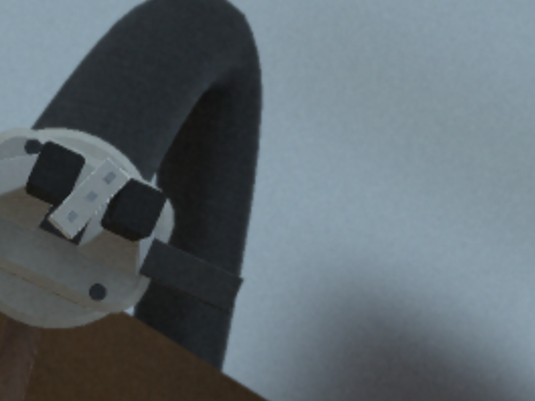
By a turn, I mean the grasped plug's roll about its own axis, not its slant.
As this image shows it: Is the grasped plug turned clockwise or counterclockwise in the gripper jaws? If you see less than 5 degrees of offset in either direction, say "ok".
clockwise
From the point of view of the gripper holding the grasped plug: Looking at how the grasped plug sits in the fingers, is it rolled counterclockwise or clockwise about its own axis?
counterclockwise
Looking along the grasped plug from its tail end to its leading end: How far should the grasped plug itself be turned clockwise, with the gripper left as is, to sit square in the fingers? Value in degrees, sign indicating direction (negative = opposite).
20
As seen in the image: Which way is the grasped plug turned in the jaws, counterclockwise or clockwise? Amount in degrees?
clockwise, 20 degrees
